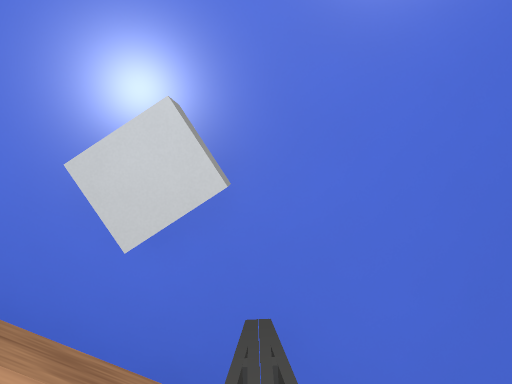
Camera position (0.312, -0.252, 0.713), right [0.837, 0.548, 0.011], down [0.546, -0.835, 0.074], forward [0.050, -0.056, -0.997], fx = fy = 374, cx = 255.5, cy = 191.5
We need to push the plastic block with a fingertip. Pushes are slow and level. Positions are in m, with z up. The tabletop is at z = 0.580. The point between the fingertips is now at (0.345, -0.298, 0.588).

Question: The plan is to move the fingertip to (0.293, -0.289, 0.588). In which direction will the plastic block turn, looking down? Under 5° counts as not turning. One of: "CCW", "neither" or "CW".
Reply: CW
